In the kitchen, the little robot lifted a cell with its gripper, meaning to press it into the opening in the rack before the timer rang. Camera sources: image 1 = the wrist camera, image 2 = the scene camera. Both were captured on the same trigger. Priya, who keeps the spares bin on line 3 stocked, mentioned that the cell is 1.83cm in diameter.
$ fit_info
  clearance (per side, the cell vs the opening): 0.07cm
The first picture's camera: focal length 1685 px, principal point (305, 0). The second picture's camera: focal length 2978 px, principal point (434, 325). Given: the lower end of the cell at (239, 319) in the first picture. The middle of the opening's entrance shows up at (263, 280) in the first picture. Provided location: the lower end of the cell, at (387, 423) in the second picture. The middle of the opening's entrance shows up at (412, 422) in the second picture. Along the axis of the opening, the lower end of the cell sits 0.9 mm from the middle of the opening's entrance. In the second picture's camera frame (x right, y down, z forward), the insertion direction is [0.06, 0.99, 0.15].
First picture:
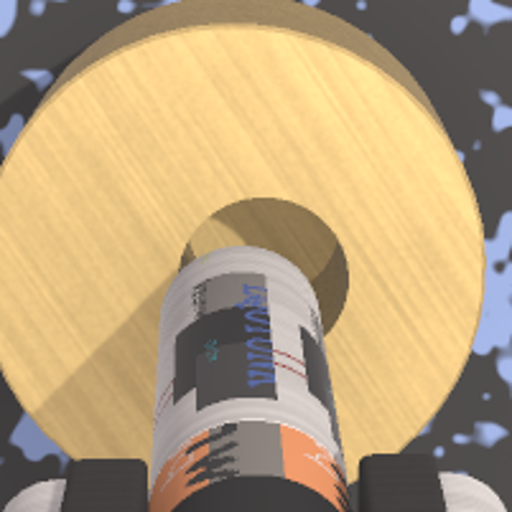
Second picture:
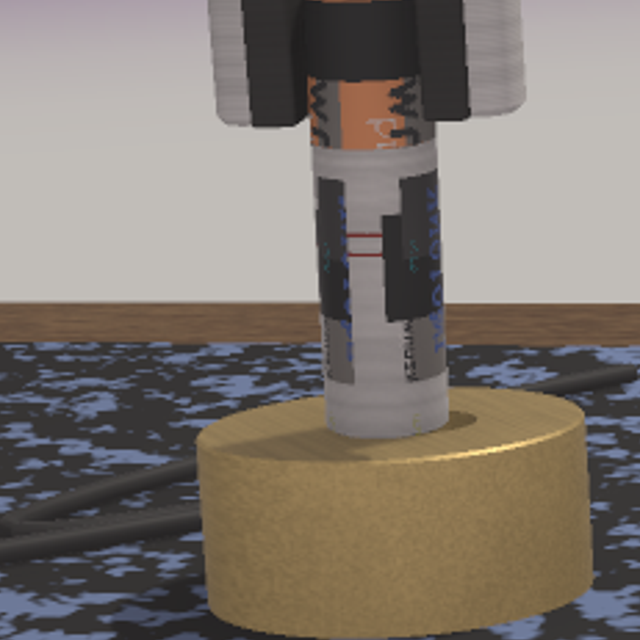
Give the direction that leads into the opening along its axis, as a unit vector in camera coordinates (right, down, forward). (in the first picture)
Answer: [-0.02, -0.14, 0.99]

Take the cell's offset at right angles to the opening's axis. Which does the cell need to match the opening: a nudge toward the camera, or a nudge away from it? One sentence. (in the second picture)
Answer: It needs a nudge away from the camera.

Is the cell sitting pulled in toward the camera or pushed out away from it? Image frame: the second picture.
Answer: Pulled in toward the camera, 4 mm.

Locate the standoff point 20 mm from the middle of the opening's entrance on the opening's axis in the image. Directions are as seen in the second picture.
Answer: (403, 291)

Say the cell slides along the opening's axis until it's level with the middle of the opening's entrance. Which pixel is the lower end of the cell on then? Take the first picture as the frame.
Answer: (239, 316)

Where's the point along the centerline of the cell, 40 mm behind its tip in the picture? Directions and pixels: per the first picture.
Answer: (249, 494)

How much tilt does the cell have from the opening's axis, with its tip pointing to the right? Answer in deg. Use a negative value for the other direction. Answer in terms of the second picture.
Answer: -0.9

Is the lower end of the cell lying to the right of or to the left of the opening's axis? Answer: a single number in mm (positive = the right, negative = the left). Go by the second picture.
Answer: -4

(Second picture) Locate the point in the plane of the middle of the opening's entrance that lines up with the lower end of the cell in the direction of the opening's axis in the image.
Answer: (388, 428)

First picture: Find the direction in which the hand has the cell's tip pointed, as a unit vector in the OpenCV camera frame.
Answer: [-0.06, -0.22, 0.97]

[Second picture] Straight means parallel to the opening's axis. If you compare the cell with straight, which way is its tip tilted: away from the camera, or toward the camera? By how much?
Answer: Away from the camera, 5.2 degrees

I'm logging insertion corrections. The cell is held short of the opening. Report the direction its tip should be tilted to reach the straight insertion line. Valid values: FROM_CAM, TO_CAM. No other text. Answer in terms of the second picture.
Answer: TO_CAM

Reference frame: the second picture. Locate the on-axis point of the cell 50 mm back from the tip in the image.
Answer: (371, 92)

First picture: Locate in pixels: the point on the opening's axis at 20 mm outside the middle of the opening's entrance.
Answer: (263, 338)

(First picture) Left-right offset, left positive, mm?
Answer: 3 mm

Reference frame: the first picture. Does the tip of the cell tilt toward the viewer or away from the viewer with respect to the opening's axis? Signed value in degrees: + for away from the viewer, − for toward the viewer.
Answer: -4.8

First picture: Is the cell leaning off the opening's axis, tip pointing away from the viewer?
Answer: no
